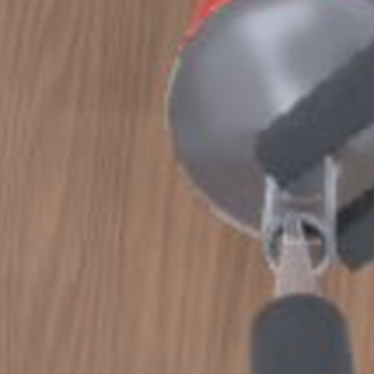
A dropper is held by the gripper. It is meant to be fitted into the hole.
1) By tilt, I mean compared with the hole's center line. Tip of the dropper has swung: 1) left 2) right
1

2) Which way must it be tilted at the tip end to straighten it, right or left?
right

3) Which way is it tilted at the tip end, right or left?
left

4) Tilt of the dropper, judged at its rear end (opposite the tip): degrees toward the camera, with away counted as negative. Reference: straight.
-4.5°

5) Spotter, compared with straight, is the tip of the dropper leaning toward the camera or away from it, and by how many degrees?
Toward the camera, 4.5°

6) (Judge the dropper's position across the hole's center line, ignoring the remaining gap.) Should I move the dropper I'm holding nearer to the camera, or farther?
I should move it farther.

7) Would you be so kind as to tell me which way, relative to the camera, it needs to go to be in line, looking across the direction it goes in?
Away from the camera

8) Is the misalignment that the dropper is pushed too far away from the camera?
No

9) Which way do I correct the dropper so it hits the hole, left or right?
right

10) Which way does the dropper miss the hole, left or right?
left

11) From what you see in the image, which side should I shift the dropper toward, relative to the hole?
The right
